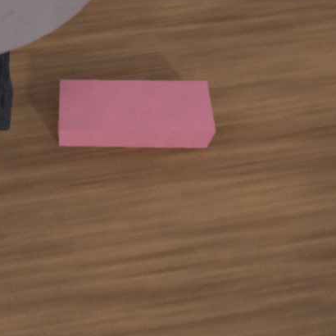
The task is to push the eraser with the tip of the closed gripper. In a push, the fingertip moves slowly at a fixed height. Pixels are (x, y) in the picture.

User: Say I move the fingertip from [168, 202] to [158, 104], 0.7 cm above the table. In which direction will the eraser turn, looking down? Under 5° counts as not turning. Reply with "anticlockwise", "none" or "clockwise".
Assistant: anticlockwise
